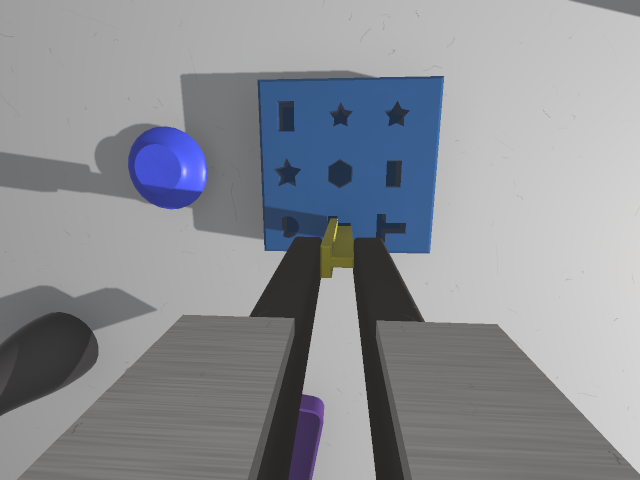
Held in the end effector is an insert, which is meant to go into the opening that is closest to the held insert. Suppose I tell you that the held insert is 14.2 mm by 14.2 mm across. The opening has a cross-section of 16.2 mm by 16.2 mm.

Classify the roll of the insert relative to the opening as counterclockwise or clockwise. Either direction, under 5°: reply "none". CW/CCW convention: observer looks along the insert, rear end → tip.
none
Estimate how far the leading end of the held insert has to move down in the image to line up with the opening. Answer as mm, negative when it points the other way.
0
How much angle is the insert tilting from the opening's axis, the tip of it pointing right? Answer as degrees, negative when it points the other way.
+1
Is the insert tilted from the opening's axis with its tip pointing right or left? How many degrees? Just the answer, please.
Right, 1°
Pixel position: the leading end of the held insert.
(341, 229)
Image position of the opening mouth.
(339, 227)
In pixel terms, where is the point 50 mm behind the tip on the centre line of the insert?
(338, 247)
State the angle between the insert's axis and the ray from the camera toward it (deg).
11°
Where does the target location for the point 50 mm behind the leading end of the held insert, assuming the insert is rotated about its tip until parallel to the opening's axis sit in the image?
(341, 247)
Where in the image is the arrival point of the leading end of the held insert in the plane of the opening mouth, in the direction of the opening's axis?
(341, 228)
